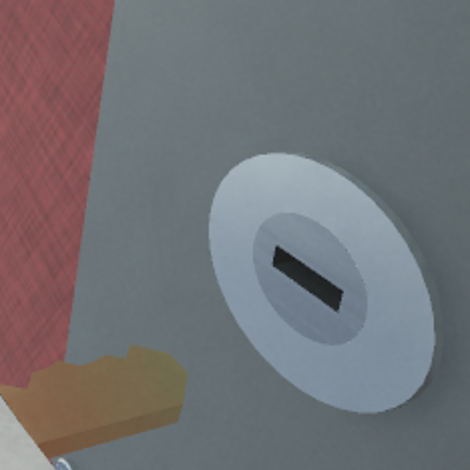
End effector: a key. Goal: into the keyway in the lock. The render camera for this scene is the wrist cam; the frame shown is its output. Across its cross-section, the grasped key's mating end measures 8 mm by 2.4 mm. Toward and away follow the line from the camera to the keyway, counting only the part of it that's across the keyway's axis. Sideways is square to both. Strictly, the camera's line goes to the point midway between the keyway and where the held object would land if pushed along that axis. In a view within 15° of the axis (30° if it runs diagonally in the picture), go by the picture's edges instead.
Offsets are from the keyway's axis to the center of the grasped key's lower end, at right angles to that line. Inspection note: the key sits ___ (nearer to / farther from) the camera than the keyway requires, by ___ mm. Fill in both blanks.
Nearer to, 2.8 mm

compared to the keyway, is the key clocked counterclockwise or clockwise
clockwise

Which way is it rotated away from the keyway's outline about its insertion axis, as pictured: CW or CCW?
CW

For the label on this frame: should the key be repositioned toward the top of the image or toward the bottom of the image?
Top

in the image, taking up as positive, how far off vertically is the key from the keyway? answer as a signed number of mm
-5.5 mm

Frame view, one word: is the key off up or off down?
down
